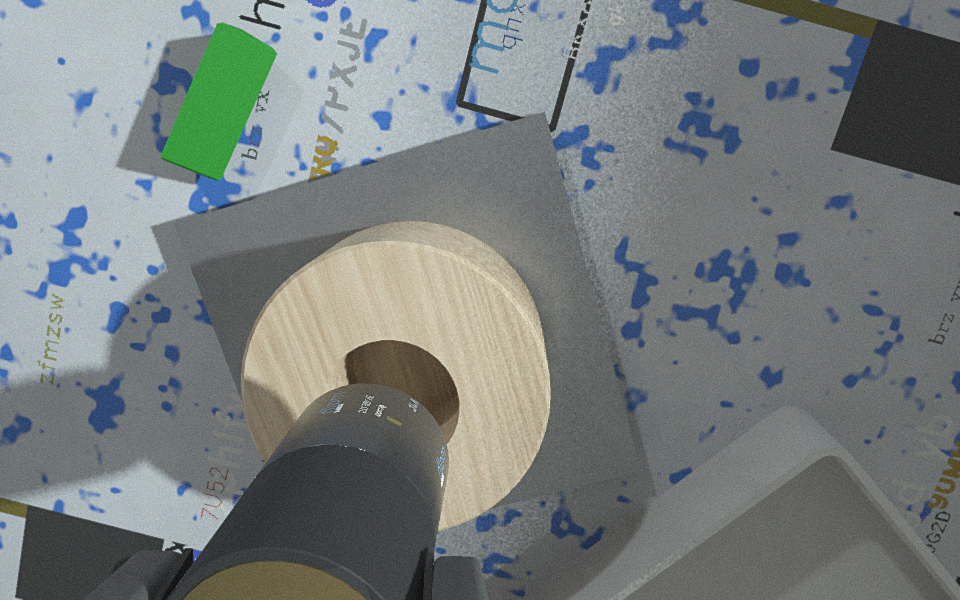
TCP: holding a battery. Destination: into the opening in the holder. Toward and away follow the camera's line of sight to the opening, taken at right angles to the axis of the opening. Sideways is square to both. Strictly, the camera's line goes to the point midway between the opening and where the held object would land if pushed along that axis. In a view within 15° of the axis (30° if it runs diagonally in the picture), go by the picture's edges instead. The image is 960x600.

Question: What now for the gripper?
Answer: It's lined up and straight, so slide it straight in.

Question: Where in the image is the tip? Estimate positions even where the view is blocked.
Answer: (368, 459)

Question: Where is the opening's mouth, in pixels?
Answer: (391, 406)

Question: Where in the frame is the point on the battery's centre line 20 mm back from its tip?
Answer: (348, 507)

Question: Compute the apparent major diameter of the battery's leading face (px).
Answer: 162

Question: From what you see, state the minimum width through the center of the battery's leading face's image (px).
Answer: 147

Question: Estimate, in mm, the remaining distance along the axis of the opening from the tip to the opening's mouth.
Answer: 30.3 mm

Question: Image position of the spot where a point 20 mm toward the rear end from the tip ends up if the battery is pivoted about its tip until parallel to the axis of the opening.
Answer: (348, 507)

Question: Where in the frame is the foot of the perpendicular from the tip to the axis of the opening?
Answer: (368, 459)

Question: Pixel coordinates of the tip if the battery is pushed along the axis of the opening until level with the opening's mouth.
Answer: (391, 406)
